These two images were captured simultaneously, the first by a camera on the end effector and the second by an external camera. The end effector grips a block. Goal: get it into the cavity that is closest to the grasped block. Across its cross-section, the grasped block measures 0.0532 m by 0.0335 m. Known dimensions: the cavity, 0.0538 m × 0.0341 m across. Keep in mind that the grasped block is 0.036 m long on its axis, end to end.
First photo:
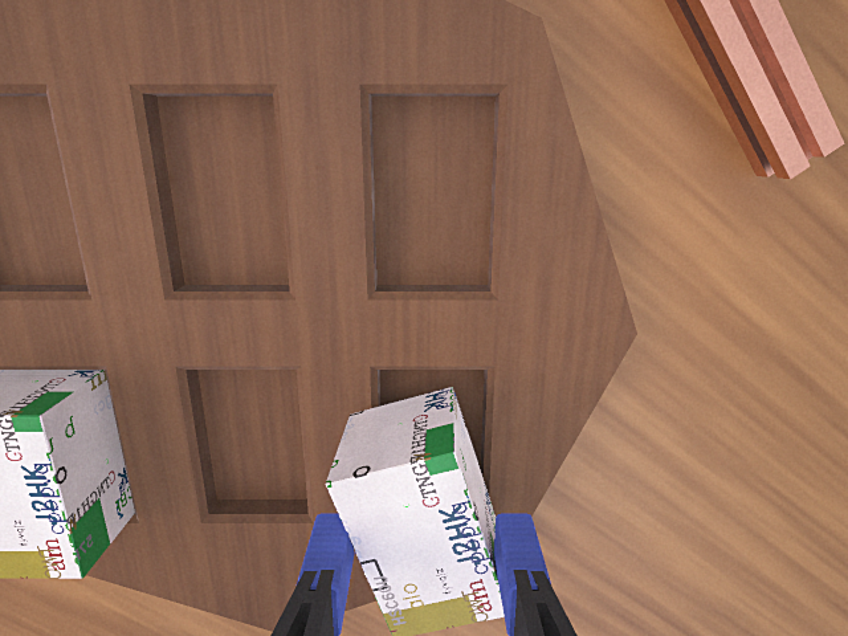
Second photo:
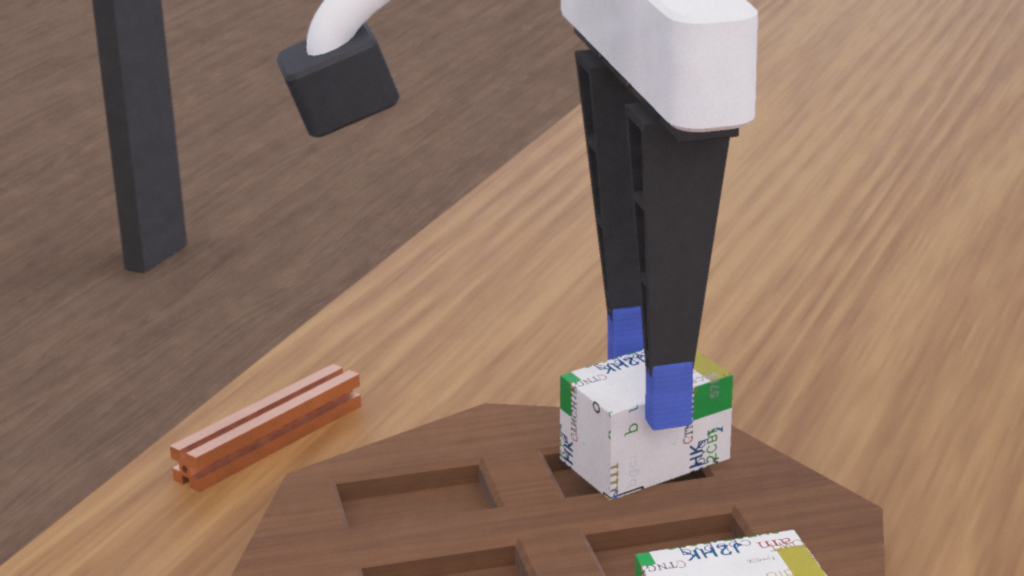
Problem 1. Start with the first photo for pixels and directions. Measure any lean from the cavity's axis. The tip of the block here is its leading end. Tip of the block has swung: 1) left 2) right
2

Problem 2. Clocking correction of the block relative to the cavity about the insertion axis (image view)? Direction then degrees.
CW 18 deg

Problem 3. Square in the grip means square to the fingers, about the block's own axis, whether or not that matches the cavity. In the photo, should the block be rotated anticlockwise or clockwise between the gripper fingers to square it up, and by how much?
It should be rotated 18° clockwise between the fingers.

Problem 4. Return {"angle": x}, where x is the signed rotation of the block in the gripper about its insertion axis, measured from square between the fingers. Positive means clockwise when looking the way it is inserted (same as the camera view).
{"angle": -18}

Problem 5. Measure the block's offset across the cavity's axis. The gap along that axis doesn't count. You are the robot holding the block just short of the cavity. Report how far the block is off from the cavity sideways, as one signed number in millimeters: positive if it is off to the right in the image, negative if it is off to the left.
-2 mm

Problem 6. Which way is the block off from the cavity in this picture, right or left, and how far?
Left, 2 mm

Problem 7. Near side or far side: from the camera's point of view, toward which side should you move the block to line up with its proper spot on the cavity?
Near side
